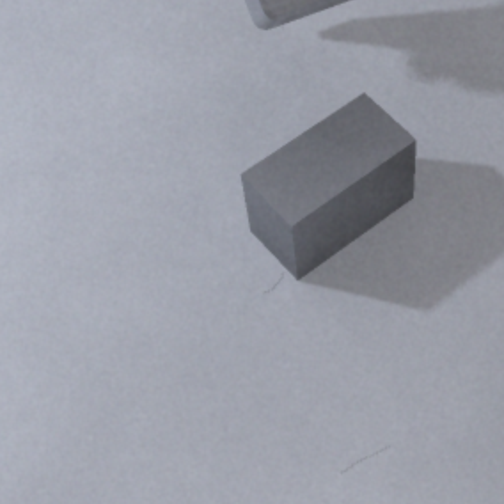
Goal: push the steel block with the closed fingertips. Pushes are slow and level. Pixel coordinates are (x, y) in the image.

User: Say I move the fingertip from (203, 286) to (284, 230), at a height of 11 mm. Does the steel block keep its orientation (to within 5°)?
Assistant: Yes
